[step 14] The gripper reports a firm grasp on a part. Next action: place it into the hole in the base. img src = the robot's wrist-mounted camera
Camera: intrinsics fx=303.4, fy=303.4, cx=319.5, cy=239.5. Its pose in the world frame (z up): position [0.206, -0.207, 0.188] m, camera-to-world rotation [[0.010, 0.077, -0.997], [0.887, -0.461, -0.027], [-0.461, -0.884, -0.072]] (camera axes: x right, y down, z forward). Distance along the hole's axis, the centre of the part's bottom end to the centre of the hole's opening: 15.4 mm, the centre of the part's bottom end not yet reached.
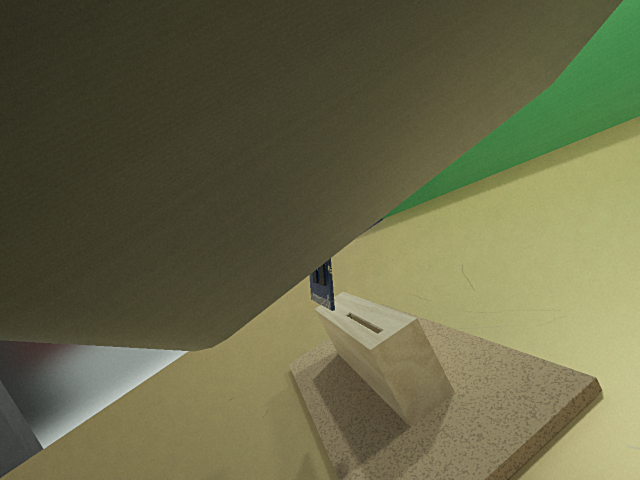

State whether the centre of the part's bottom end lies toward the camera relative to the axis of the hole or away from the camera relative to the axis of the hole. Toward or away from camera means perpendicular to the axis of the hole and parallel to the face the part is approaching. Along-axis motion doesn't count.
Away
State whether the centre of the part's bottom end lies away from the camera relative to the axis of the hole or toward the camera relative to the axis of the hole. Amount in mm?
Away, 2.7 mm
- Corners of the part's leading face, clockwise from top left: (311, 299), (314, 299), (335, 310), (331, 311)
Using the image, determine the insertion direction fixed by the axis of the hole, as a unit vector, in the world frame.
[0.00, 0.00, -1.00]
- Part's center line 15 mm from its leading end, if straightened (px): (306, 276)
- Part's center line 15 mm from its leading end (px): (319, 272)
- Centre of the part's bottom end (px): (321, 304)
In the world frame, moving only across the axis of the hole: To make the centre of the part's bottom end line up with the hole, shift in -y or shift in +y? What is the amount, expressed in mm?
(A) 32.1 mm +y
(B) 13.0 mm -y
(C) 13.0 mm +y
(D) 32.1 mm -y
C
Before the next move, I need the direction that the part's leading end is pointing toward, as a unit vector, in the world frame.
[0.13, -0.39, -0.91]
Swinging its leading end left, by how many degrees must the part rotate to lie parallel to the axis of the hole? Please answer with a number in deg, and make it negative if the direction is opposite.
-23.3
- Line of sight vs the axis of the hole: 69.0°
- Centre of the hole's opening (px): (361, 321)
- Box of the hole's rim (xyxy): [345, 312, 382, 333]
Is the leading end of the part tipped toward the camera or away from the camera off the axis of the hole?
Toward
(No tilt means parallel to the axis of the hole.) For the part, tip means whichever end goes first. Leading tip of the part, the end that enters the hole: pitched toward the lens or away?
Toward the lens
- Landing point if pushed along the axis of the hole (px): (336, 332)
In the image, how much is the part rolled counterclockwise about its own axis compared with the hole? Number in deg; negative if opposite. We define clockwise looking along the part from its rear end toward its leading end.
0.0
